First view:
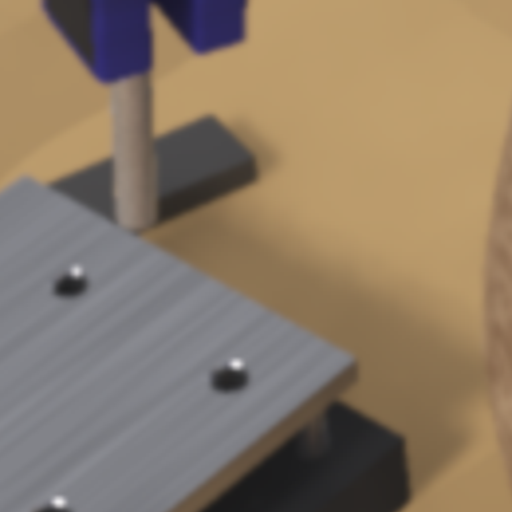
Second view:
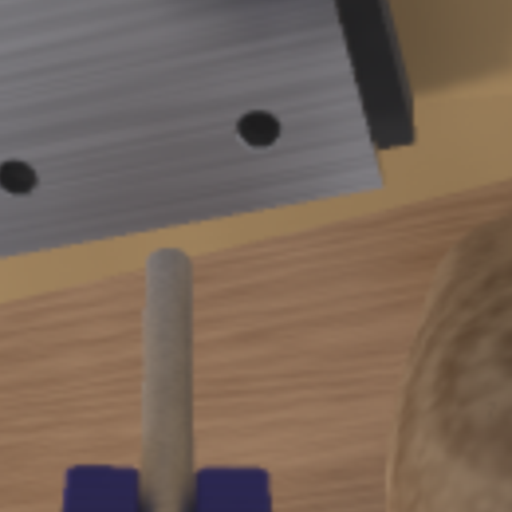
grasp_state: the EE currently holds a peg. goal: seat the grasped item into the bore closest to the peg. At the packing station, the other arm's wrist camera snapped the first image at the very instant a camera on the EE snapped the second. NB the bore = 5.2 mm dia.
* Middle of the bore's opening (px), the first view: (229, 377)
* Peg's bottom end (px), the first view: (136, 217)
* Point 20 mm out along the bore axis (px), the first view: (207, 261)
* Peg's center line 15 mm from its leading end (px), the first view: (132, 119)
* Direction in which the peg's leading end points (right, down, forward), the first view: [-0.04, 0.65, 0.76]
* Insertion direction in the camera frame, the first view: [0.10, 0.67, 0.73]
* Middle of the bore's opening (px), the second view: (259, 131)
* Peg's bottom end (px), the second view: (169, 265)
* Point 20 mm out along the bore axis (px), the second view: (248, 220)
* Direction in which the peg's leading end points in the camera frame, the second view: [0.02, -0.57, 0.82]
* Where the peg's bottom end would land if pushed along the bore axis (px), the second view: (196, 122)
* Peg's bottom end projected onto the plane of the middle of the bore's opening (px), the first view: (176, 398)
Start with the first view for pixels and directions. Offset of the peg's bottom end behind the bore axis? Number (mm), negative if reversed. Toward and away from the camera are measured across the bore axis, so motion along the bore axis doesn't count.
-1.9
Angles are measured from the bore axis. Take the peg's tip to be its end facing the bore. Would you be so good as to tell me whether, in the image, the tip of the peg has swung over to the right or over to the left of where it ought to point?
It has swung 8° over to the left.
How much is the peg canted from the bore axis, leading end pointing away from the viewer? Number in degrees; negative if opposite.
4
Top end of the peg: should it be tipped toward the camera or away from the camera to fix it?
away
